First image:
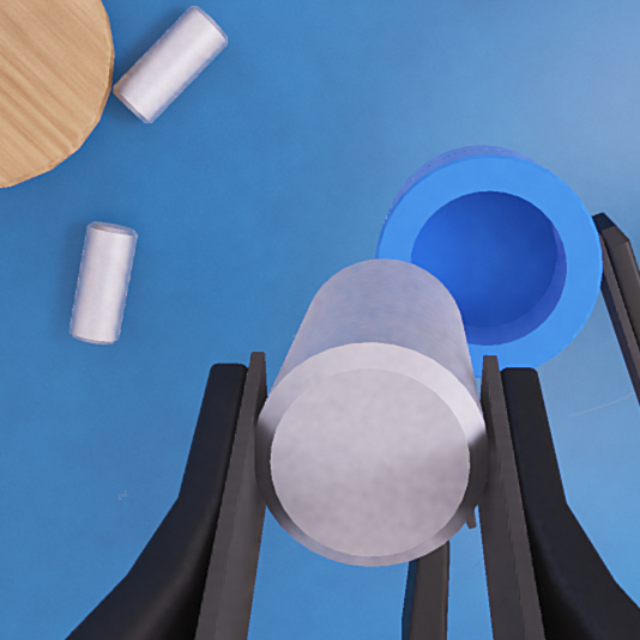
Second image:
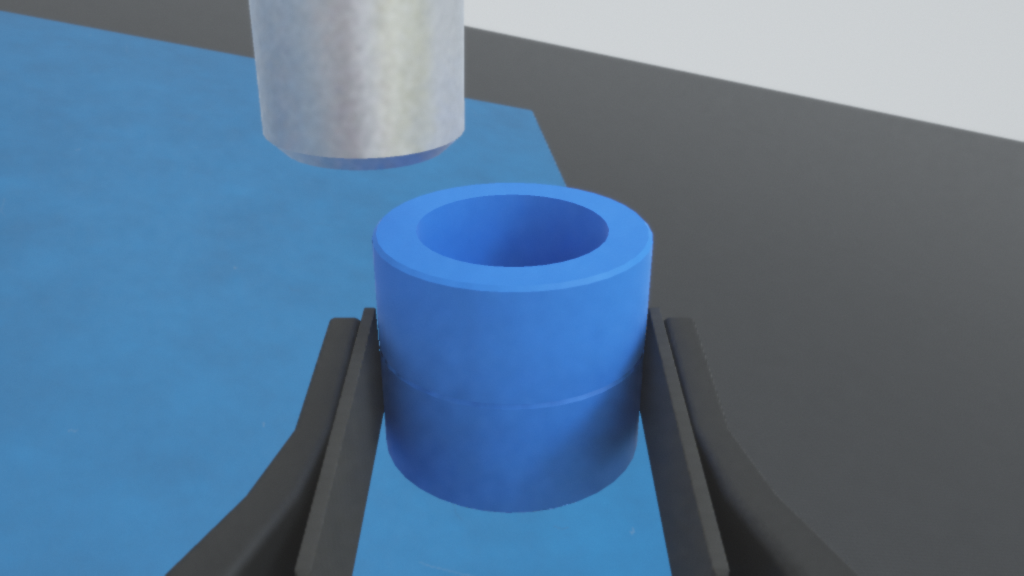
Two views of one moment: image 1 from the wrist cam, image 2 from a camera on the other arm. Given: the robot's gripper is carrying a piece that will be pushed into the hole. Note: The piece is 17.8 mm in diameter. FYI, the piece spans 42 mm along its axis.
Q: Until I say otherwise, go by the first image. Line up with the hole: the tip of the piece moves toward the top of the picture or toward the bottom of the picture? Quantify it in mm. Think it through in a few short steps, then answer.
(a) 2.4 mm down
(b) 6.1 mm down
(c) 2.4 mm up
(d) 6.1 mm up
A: Leading end at [383, 335], hole at [487, 269]
Gap along the axis ≈ 8.7 mm
Pushed straight in, it lands at [387, 319]
Its miss has a component of 50.5 px toward the bottom of the picture
Scale that way ≈ 8.25 px/mm
Offset = 50.5 / 8.25 = 6.1 mm
Final answer: d
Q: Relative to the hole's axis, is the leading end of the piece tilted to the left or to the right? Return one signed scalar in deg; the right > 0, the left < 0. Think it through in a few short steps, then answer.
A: Leading end at [383, 335]
30 mm back along its center line: [375, 415]
If it were straight, that would be at [367, 413]
The difference has a component of 7.9 px to the right
At about 11.8 px/mm, that's 7.9 / 11.8 = 0.7 mm
Its rear end leans asin(0.7 / 30) = 1° that way, so its leading end points to the left
Final answer: -1
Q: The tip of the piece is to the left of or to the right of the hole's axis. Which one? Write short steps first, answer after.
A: Leading end at [383, 335], hole at [487, 269]
Gap along the axis ≈ 8.7 mm
Pushed straight in, it lands at [387, 319]
Its miss has a component of 100.0 px to the left
Scale that way ≈ 8.41 px/mm
Offset = 100.0 / 8.41 = 11.9 mm
Final answer: Left
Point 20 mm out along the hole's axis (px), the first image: [497, 301]
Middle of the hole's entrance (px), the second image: [512, 227]
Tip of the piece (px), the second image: [366, 143]
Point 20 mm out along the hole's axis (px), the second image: [513, 12]
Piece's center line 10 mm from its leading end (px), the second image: [360, 30]
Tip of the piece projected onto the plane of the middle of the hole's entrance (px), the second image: [372, 232]
